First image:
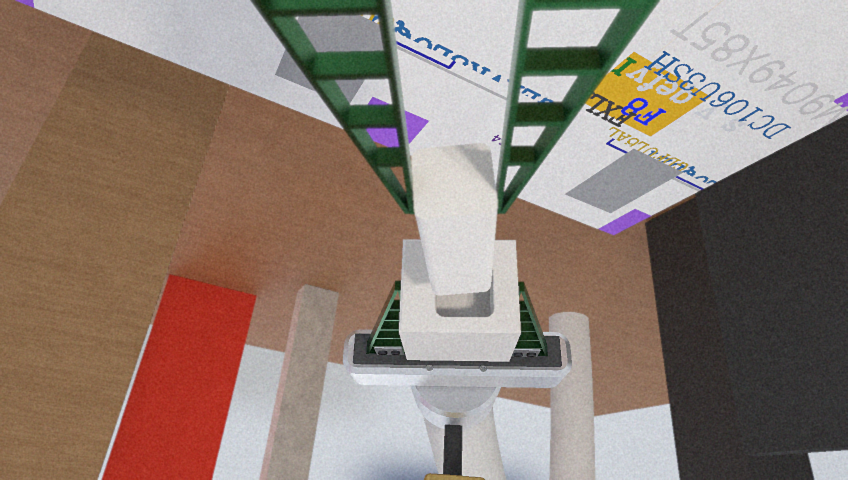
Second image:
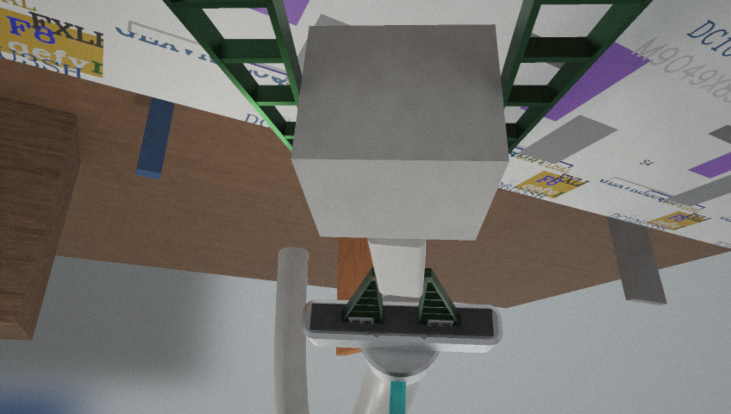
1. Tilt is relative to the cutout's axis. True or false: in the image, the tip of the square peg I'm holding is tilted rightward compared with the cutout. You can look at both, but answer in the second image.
False
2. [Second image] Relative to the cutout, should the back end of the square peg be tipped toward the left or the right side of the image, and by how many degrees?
Toward the left side, 2.4 degrees
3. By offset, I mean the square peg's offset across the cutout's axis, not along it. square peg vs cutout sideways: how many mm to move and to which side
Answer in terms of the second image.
2.6 mm, left
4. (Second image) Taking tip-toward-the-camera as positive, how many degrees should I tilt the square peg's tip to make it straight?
2.0 degrees
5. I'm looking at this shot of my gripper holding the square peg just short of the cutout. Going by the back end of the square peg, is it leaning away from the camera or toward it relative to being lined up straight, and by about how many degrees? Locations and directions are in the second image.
Toward the camera, 2.0°
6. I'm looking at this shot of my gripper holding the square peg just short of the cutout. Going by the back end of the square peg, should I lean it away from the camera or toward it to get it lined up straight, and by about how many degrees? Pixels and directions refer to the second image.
Away from the camera, 2.0°
